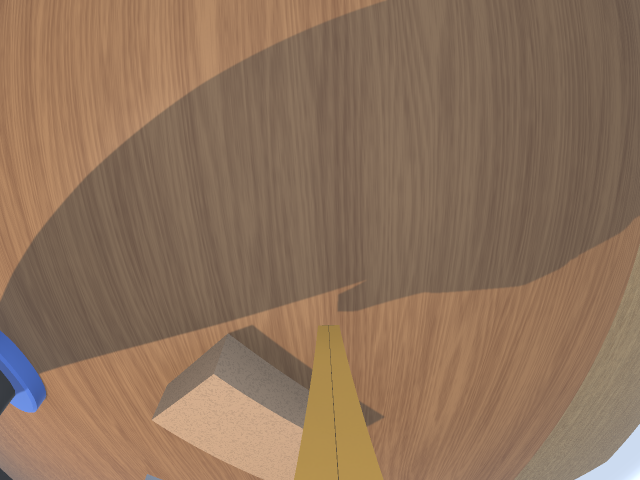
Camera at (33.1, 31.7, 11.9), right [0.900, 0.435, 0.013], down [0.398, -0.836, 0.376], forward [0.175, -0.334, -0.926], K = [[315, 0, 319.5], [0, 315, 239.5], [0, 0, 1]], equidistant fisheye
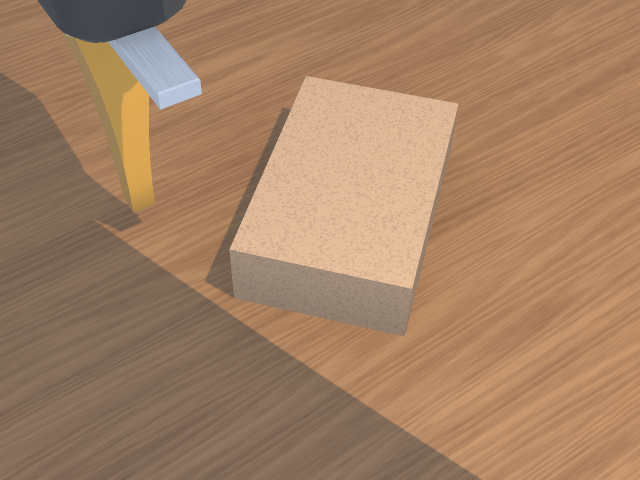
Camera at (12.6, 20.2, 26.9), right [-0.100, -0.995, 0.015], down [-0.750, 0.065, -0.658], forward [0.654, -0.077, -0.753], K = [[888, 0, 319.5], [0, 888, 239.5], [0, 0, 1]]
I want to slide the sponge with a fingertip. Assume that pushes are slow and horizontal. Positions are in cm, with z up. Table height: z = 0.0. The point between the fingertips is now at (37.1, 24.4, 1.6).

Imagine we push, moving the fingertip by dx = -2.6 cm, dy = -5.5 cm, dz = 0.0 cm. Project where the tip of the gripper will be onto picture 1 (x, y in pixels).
(231, 388)

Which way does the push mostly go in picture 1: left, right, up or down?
left

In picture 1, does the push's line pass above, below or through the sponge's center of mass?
Above it

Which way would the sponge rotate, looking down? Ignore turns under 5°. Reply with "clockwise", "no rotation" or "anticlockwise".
anticlockwise

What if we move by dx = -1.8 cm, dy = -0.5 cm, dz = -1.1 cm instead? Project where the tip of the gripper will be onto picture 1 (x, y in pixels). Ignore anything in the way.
(285, 310)

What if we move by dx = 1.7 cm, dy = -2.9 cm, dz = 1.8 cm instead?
(335, 414)

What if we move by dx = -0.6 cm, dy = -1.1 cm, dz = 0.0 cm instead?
(304, 345)
